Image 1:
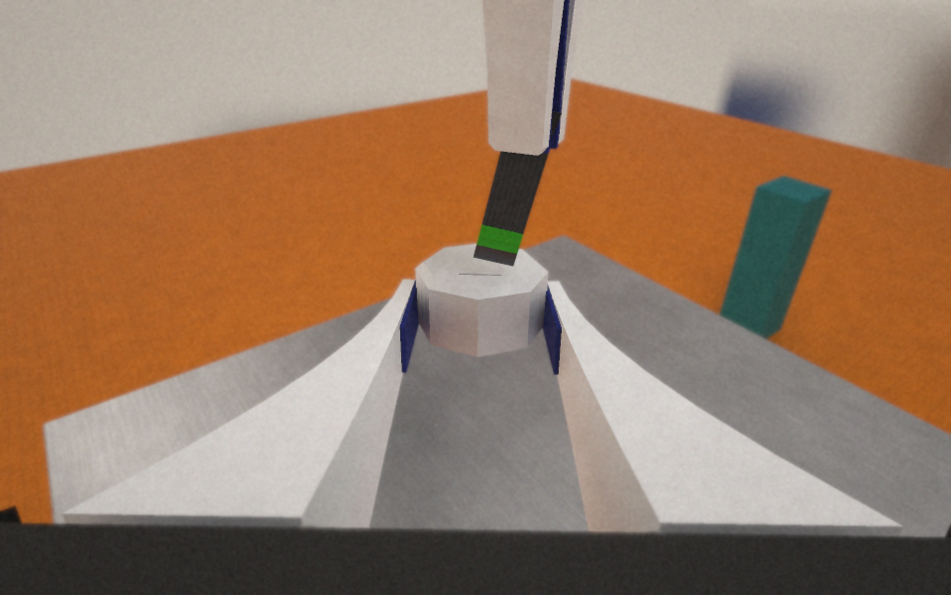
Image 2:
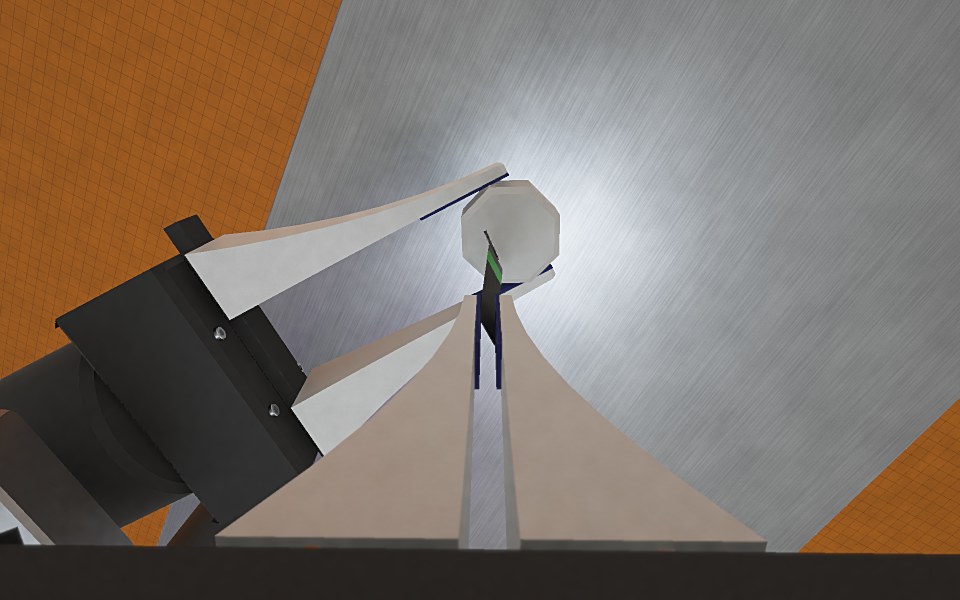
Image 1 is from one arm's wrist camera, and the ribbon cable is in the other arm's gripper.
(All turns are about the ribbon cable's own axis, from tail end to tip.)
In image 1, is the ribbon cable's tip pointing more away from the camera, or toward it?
away
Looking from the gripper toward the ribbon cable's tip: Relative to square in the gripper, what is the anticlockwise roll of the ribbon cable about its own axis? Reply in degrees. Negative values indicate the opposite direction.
+25
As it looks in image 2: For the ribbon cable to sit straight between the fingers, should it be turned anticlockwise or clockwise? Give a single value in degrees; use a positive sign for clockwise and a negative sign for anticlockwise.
+25
